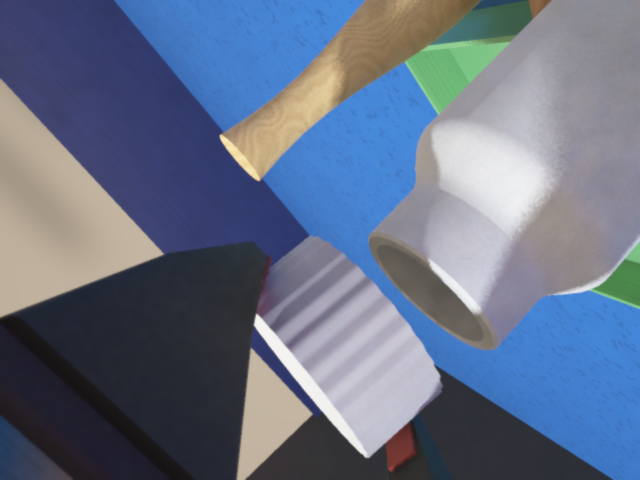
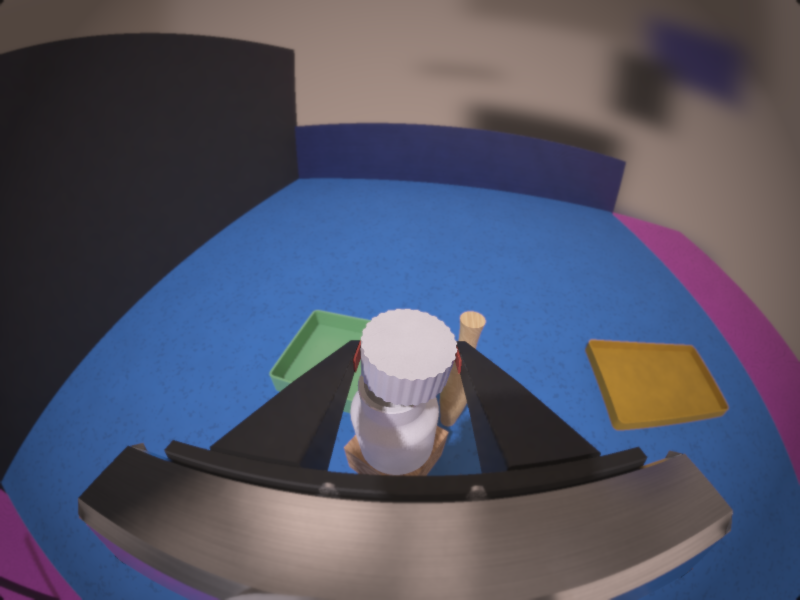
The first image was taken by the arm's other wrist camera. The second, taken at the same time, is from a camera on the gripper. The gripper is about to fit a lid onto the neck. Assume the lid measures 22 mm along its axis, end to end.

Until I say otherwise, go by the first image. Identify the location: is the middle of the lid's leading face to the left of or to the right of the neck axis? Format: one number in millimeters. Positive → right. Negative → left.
-6.6
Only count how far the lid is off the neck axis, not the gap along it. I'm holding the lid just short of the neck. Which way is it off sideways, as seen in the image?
Left.
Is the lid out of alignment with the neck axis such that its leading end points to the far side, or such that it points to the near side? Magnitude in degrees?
Far side, 2 degrees
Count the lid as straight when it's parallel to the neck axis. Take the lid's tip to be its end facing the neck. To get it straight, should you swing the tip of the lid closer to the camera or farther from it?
closer
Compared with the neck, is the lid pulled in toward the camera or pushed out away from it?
Pulled in
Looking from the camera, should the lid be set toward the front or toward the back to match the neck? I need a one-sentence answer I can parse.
It should be set toward the back.
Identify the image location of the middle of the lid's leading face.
(371, 314)
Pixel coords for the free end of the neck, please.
(428, 293)
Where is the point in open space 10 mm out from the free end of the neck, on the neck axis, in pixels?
(401, 323)
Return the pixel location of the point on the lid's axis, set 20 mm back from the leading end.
(307, 368)
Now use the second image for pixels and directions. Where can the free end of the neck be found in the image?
(392, 382)
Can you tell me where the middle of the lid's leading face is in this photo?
(404, 368)
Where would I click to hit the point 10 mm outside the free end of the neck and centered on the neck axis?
(392, 372)
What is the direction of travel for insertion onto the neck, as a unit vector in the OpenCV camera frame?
[0.02, 0.77, 0.64]
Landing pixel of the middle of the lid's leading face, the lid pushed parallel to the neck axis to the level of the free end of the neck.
(404, 382)
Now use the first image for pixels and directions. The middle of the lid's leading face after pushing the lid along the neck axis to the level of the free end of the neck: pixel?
(409, 273)
